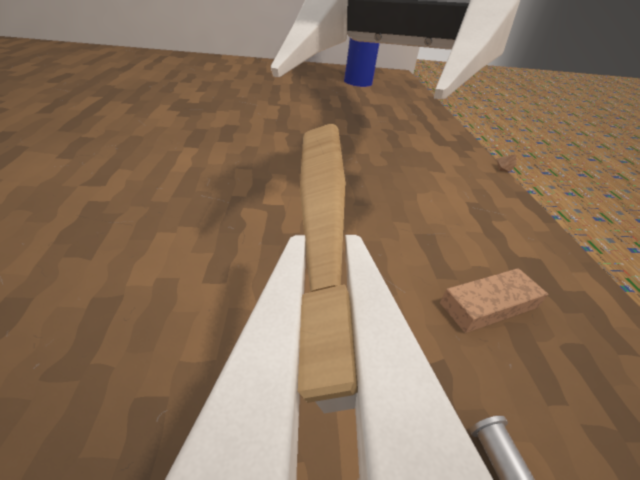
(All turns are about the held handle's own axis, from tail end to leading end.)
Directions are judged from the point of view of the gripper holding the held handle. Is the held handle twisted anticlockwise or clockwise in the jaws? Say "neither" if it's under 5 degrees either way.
anticlockwise
